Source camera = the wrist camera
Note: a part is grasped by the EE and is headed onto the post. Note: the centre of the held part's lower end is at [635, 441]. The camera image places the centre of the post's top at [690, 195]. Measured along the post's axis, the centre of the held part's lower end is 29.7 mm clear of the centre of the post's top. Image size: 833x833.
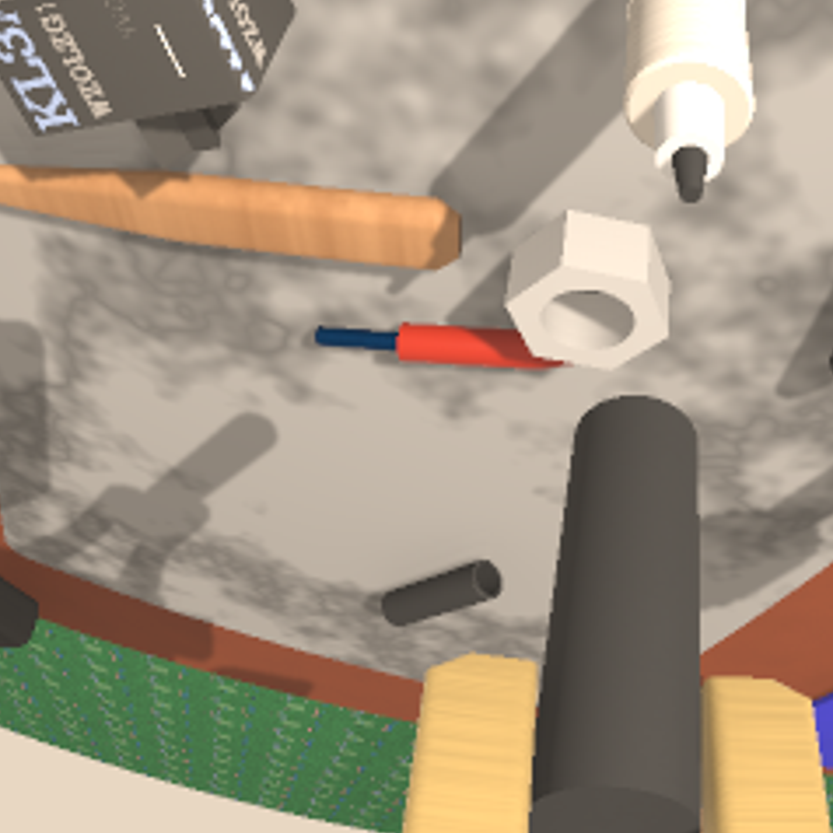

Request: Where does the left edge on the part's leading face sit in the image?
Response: [574, 439]
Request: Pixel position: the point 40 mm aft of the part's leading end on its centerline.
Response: [612, 817]
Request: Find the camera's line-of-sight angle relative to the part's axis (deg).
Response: 41°
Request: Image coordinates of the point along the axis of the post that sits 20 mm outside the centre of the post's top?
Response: [692, 335]
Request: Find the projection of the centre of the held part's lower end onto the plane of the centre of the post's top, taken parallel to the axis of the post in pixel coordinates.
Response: [642, 220]
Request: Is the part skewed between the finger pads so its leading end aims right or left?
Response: right
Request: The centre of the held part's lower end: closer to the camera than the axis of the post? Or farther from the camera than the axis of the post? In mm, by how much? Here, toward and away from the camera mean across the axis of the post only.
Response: farther, 4 mm
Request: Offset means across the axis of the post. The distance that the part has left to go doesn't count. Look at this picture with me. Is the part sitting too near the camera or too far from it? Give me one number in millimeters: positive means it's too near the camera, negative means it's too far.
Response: -4 mm
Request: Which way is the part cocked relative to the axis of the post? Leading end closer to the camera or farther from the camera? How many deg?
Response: farther, 16°
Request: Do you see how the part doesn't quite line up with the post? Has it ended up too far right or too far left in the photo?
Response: It's ended up too far left.
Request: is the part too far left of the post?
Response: yes
